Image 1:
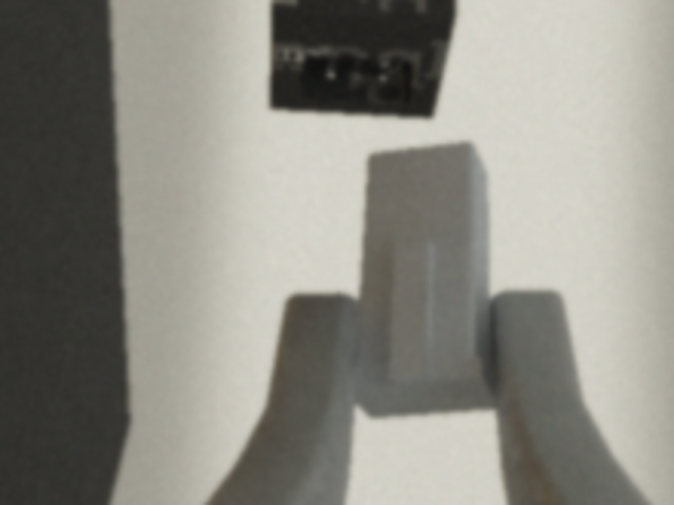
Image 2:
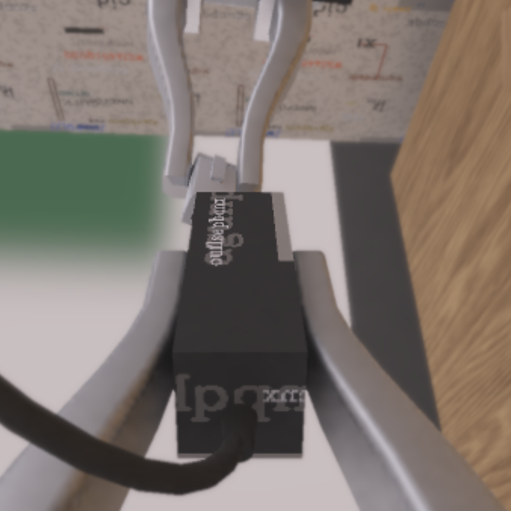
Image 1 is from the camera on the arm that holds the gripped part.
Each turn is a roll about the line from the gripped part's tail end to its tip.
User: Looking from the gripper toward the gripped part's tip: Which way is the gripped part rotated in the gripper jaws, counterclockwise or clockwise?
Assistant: Counterclockwise
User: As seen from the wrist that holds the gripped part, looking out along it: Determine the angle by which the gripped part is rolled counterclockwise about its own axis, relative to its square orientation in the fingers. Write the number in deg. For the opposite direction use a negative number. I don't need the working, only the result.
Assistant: 15
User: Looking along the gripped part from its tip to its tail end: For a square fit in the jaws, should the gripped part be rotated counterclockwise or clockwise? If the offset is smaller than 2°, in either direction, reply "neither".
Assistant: Counterclockwise
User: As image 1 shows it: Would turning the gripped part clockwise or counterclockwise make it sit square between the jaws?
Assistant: Clockwise
